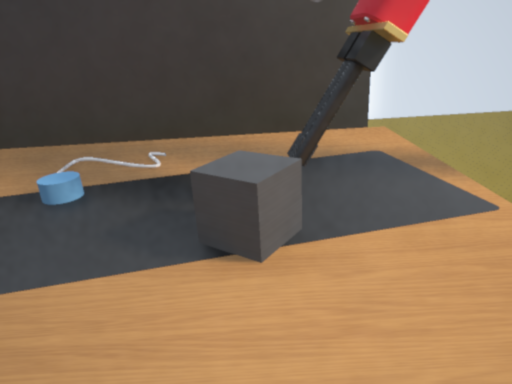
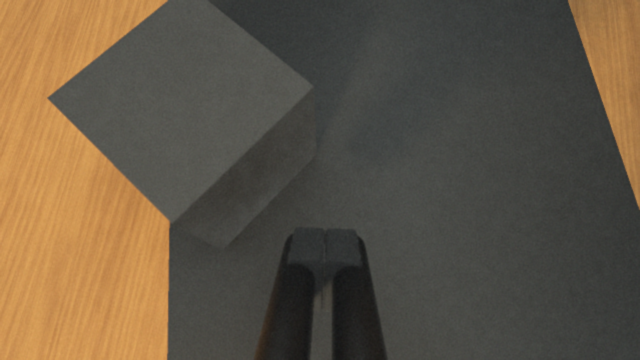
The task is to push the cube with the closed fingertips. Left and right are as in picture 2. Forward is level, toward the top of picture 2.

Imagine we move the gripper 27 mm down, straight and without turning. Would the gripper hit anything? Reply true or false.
false

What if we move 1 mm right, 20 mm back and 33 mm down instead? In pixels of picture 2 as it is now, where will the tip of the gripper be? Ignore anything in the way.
(328, 313)
